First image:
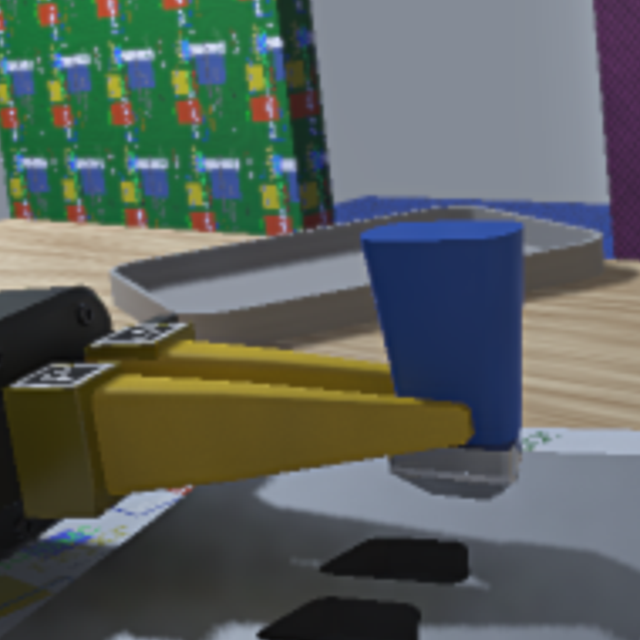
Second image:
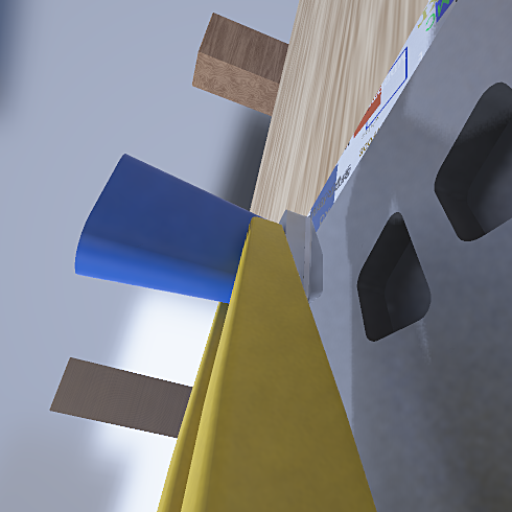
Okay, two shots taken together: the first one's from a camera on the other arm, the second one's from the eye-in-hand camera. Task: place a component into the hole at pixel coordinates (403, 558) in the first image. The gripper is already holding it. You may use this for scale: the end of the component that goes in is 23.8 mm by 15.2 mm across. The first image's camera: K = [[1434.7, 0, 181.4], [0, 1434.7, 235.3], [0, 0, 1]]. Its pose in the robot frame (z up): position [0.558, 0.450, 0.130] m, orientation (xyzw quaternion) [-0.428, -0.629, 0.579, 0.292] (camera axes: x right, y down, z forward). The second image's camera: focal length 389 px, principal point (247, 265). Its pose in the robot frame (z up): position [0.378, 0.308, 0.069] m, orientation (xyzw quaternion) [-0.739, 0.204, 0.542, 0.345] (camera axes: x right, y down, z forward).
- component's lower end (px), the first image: (468, 489)
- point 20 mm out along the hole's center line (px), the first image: (391, 448)
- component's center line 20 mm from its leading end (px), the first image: (456, 382)
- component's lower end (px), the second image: (314, 280)
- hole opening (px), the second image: (385, 281)
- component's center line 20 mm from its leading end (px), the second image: (230, 252)
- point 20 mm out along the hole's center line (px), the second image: (289, 250)
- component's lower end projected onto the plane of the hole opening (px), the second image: (347, 290)
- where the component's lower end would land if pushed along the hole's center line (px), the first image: (473, 533)
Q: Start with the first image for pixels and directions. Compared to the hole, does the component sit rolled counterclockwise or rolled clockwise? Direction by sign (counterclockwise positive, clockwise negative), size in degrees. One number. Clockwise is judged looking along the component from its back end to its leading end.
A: -8
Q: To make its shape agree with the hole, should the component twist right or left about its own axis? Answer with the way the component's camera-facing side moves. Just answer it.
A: right
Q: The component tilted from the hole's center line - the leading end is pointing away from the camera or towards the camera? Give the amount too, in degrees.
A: 1 degree away
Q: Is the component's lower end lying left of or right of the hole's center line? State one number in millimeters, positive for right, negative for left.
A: +12
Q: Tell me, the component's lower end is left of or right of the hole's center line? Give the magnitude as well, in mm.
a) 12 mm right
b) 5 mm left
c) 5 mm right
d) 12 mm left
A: a
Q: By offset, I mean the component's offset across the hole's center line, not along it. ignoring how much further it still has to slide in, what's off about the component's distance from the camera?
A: it's too far
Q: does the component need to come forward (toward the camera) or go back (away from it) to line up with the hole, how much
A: forward, 9 mm
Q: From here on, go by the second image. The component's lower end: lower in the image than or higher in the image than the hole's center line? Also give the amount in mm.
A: 4 mm lower
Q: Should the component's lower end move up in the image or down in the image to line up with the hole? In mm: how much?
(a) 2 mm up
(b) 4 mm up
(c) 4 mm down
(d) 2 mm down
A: b
